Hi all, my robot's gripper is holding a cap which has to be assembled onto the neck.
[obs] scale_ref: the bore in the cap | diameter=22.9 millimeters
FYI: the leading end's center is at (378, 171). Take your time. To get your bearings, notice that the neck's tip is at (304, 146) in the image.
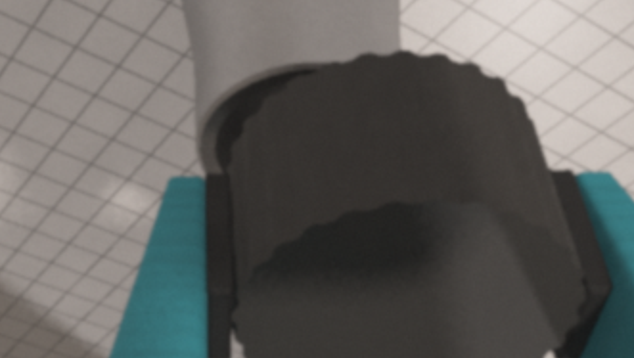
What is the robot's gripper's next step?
Swing the cap's rear end 4° further from the camera, pivoting on its leading end. Move the cap 6.7 mm to the left. Then guide it straight on.

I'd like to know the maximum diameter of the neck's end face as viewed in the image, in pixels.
212 px

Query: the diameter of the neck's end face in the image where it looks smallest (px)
141 px

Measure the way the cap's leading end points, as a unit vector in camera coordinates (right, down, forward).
[0.04, -0.75, 0.66]

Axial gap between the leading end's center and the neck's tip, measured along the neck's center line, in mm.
4.7 mm

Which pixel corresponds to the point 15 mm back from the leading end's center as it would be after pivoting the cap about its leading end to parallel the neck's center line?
(398, 301)

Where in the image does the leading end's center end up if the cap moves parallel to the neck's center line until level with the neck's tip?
(373, 135)

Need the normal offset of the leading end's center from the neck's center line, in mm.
6.7 mm
